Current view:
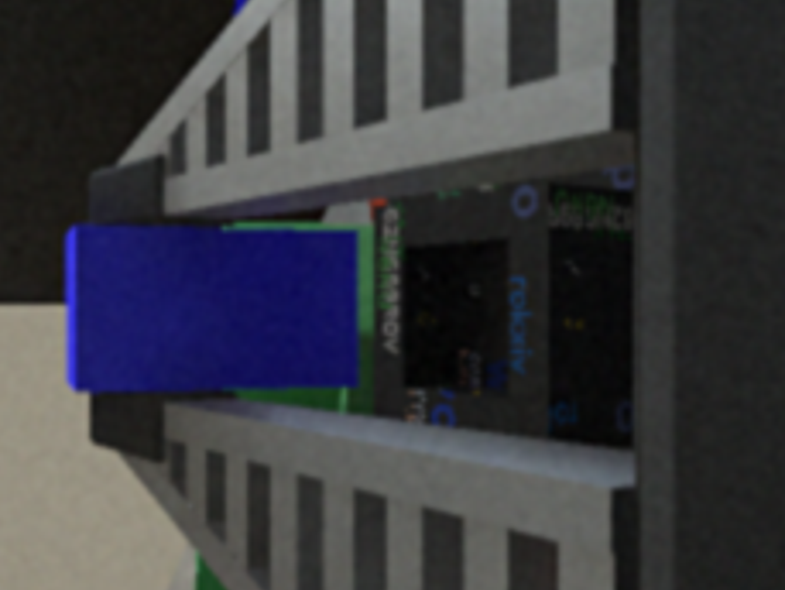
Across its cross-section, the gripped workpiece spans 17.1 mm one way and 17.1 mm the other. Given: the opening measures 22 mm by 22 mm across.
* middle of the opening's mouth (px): (452,317)
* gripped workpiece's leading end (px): (334,308)
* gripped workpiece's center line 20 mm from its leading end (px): (165,308)
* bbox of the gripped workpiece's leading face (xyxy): [312, 230, 359, 387]
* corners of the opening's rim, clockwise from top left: (402,246), (509,237), (509,398), (402,387)
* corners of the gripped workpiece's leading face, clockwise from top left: (312,240), (359,230), (359,387), (312,376)
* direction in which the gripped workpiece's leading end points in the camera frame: [0.98, 0.00, 0.21]
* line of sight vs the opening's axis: 46°
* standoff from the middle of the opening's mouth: 32.2 mm
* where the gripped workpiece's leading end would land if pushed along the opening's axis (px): (527,308)
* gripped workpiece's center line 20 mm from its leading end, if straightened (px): (183,308)

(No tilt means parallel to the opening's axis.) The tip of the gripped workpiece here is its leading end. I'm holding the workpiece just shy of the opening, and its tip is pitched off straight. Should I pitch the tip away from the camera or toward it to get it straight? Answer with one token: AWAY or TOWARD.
AWAY

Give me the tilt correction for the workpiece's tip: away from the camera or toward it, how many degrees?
Away from the camera, 19°

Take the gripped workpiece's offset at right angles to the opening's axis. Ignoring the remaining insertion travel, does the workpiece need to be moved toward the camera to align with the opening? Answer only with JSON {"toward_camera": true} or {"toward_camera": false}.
{"toward_camera": false}

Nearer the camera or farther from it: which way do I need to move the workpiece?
Farther from it.

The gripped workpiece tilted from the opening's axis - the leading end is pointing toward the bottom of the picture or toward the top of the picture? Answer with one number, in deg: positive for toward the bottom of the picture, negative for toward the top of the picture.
0

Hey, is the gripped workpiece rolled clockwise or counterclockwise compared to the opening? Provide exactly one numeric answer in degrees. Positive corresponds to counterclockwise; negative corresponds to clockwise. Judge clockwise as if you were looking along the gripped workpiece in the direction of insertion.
0

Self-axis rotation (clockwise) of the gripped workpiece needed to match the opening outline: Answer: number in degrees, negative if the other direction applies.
0
